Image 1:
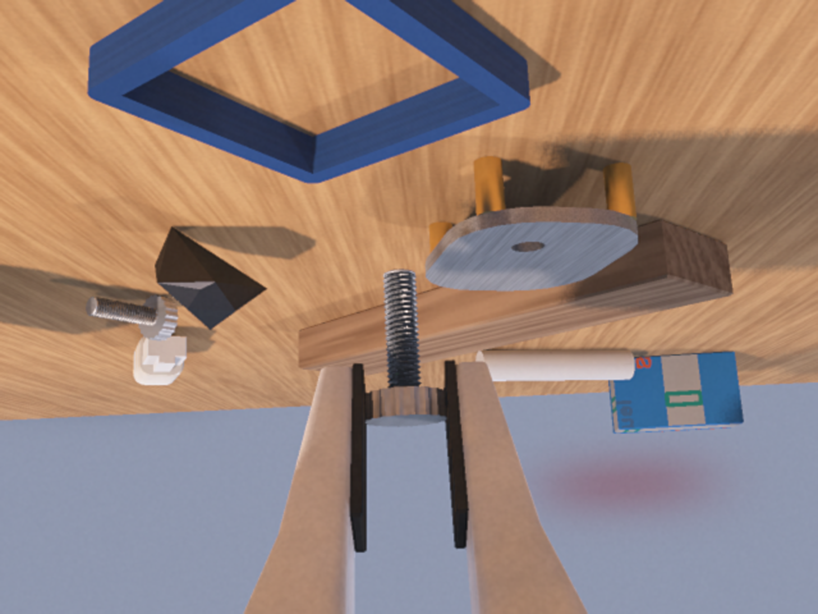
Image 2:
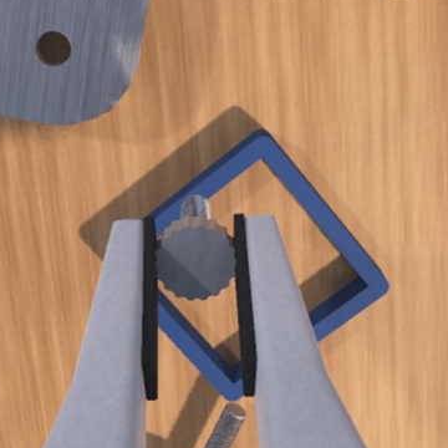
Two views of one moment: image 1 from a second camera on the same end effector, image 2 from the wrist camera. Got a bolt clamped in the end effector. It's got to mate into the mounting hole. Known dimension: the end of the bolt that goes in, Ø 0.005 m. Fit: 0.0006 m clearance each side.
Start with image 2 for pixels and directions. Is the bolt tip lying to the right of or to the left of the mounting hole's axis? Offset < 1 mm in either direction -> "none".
Right

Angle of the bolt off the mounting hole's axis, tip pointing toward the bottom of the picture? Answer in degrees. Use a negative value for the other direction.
-2.4

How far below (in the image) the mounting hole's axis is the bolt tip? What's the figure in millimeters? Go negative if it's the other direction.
+25.2

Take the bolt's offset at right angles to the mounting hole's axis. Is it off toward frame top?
No
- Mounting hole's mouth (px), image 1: (528, 246)
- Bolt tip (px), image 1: (399, 273)
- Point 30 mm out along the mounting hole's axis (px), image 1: (540, 411)
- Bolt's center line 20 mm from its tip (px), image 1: (405, 407)
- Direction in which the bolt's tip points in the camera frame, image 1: [-0.05, -0.96, 0.27]
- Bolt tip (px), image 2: (195, 207)
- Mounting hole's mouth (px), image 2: (53, 48)
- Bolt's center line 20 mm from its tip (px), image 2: (195, 258)
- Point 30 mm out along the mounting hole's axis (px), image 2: (19, 79)
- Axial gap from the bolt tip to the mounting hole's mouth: 11.5 mm
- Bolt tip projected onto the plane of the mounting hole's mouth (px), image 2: (194, 186)
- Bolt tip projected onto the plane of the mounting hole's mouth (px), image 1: (396, 200)

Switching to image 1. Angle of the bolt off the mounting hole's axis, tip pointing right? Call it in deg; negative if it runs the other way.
-0.5
